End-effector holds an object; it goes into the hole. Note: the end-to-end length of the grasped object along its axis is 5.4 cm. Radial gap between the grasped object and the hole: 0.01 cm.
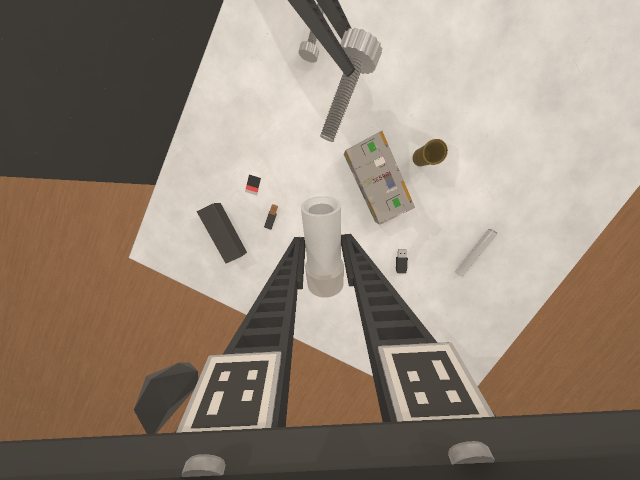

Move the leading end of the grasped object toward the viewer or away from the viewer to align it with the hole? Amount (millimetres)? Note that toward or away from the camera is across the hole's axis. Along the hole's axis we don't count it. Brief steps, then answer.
Leading end at (326,139), hole at (320,205)
Gap along the axis ≈ 8.1 mm
Pushed straight in, it lands at (327,152)
Its miss has a component of 50.2 px away from the viewer
Scale that way ≈ 0.72 px/mm
Offset = 50.2 / 0.72 = 69.7 mm
=> Toward, 69.7 mm

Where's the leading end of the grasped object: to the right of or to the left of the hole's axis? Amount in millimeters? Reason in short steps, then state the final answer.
Leading end at (326,139), hole at (320,205)
Gap along the axis ≈ 8.1 mm
Pushed straight in, it lands at (327,152)
Its miss has a component of 8.2 px to the right
Scale that way ≈ 1.88 px/mm
Offset = 8.2 / 1.88 = 4.4 mm
=> Right, 4.4 mm

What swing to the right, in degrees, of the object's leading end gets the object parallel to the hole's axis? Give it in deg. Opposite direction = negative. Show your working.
Leading end at (326,139)
50 mm back along its center line: (359,52)
If it were straight, that would be at (322,31)
The difference has a component of 39.4 px to the right
At about 1.87 px/mm, that's 39.4 / 1.87 = 21.1 mm
Its back end leans asin(21.1 / 50) = 25° that way, so its leading end points to the left
=> 25

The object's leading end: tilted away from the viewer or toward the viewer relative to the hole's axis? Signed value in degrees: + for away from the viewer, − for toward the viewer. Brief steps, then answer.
If it were straight, the object would be seen about 76° from end-on
It's seen about 99° from end-on
Its back end leans 99 - 76 = 23° away from the viewer, so its leading end points toward the viewer
=> -23
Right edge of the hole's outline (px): (333,205)
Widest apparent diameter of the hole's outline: 25 px
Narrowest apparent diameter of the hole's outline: 12 px
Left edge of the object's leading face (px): (319,136)
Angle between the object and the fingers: 59 deg
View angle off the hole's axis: 61 deg
